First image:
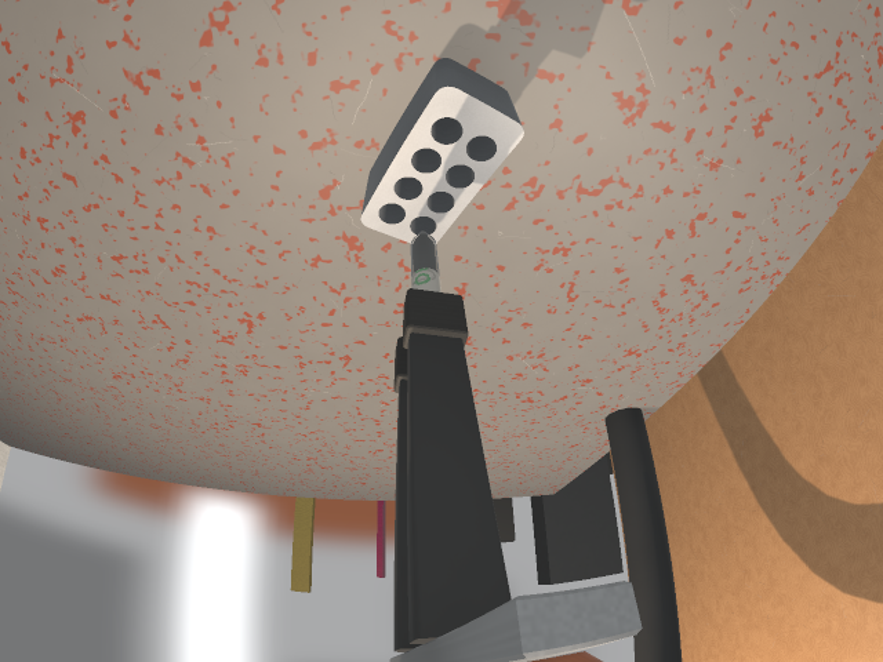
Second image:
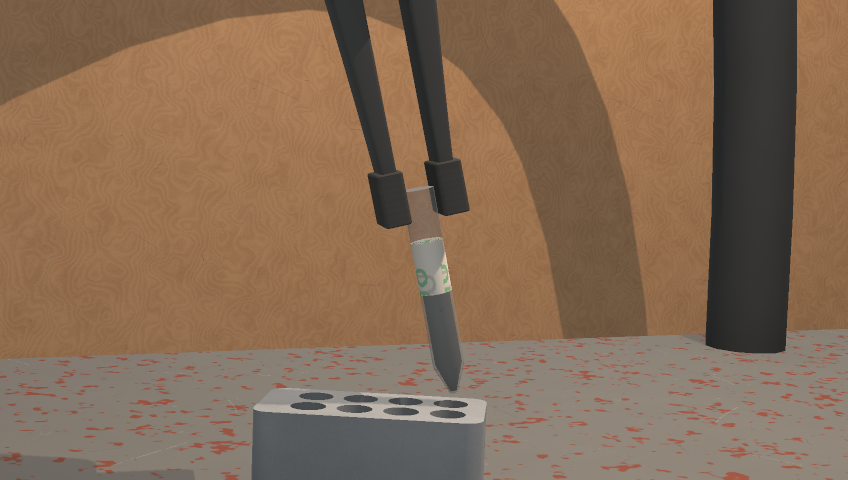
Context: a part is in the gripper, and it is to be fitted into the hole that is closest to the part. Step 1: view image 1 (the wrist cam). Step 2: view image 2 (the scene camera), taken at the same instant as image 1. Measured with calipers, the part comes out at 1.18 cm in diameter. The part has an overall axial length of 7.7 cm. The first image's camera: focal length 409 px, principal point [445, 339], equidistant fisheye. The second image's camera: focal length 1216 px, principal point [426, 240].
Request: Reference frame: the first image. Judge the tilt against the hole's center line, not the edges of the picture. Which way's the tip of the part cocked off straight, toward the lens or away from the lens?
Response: Away
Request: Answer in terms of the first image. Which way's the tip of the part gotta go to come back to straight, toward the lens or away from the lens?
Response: Toward
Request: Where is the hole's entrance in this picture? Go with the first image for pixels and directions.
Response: [423, 226]
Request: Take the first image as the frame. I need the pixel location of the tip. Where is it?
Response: [422, 233]
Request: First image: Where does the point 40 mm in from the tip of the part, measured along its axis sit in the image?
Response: [425, 282]
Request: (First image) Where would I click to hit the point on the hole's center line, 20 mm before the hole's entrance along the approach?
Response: [423, 254]
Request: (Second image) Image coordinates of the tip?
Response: [453, 392]
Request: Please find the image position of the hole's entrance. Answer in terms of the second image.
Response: [450, 403]
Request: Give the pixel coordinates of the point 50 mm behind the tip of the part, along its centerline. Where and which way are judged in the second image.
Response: [430, 261]
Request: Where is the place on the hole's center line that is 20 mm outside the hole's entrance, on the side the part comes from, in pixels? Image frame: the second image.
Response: [453, 351]
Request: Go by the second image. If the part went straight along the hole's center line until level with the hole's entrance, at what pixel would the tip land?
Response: [453, 403]
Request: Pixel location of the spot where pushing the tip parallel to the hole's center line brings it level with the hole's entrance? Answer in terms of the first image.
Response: [422, 227]
